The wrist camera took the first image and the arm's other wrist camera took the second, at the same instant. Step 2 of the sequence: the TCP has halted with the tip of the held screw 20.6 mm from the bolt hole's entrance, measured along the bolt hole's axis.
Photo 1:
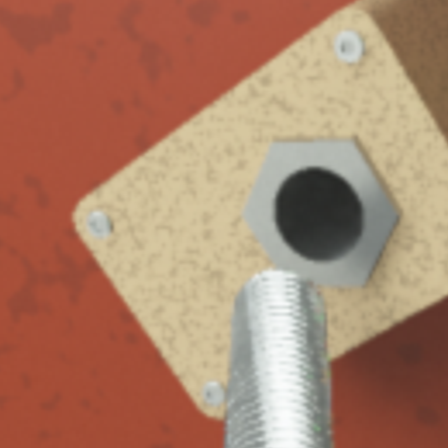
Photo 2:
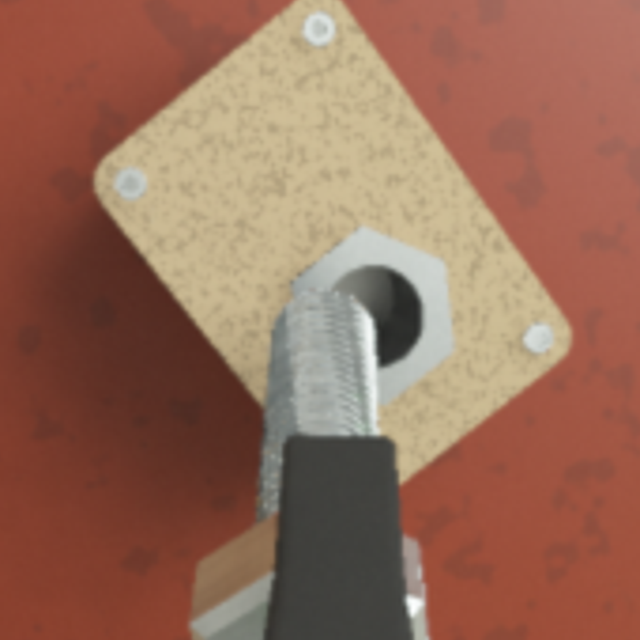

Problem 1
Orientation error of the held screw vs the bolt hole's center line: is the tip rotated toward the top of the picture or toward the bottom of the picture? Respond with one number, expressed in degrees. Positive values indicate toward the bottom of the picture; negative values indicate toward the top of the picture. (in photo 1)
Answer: -5
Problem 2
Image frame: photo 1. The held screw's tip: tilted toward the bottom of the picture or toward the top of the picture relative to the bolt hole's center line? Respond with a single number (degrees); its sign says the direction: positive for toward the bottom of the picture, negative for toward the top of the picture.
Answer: -5
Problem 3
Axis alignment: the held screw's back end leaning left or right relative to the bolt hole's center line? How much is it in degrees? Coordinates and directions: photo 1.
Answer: right, 21°
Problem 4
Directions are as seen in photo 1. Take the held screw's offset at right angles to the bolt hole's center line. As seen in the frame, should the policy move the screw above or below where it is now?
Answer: Above
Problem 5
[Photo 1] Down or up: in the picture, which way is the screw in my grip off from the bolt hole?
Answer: down
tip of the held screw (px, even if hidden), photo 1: (279, 310)
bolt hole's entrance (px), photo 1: (318, 215)
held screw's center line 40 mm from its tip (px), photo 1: (278, 439)
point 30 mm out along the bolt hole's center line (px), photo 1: (254, 273)
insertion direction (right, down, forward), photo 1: [0.35, -0.50, 0.79]
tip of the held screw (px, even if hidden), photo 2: (323, 335)
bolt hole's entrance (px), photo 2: (373, 317)
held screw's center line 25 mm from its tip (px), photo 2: (320, 416)
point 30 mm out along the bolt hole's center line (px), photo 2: (392, 335)
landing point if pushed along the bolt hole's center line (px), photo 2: (315, 323)
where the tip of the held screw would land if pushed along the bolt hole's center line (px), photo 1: (320, 269)
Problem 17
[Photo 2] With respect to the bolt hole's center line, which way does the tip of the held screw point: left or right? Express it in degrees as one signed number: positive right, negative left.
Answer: +4
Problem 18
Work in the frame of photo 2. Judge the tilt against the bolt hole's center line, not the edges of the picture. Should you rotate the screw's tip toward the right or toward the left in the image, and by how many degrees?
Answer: Toward the left, 4°
